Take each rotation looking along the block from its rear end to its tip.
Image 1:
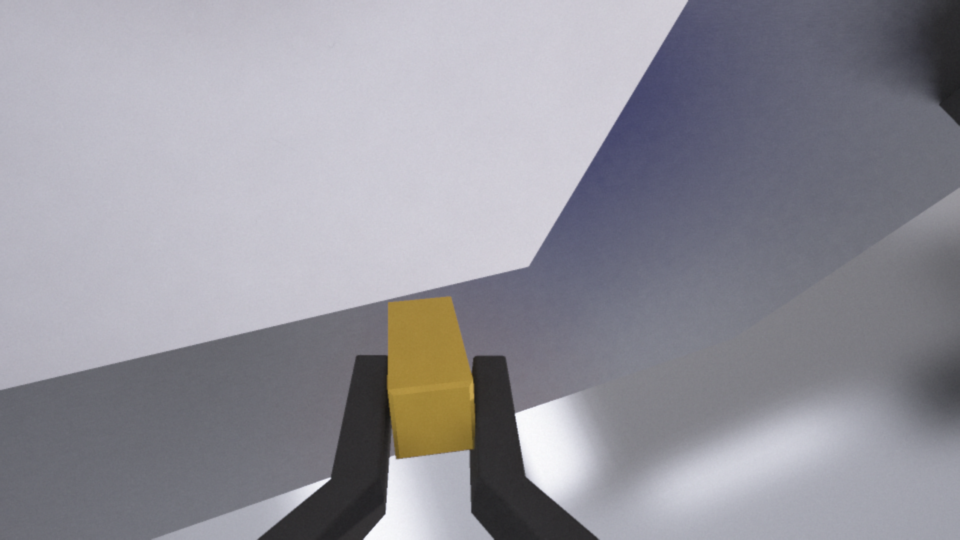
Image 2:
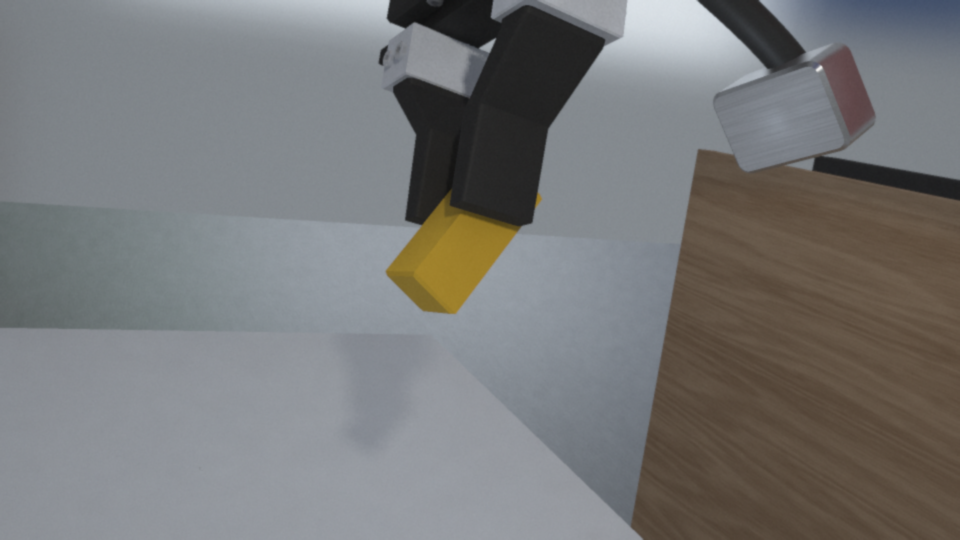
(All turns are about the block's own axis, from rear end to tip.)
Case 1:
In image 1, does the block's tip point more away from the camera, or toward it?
away

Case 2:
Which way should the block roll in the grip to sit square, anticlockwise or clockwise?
clockwise
